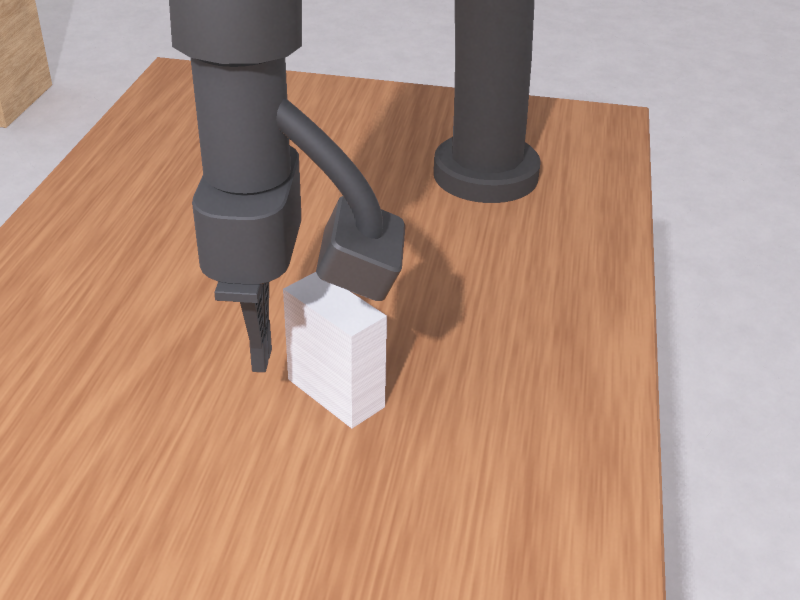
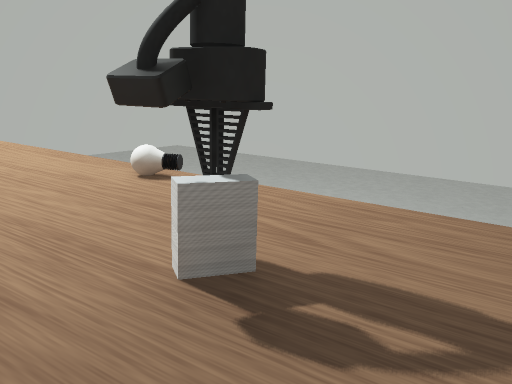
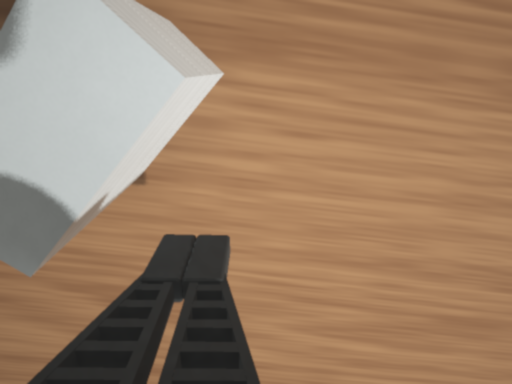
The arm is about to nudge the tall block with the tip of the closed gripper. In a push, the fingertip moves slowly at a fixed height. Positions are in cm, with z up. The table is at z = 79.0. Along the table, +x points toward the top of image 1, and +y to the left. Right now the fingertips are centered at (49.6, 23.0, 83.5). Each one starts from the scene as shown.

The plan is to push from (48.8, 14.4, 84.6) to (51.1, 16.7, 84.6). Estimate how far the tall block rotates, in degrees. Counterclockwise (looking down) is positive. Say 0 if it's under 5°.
14

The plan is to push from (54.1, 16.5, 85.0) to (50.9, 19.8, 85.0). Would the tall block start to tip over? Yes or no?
Yes

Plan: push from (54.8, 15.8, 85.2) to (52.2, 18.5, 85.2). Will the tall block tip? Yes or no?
Yes

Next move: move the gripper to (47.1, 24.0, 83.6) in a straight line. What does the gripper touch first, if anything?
Nothing

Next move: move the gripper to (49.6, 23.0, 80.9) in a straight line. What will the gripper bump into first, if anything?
Nothing

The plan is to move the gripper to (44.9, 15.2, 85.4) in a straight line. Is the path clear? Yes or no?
Yes

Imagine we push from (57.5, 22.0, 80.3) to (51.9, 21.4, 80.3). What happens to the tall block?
It slides, and turns counterclockwise by about 40° (seen from above).
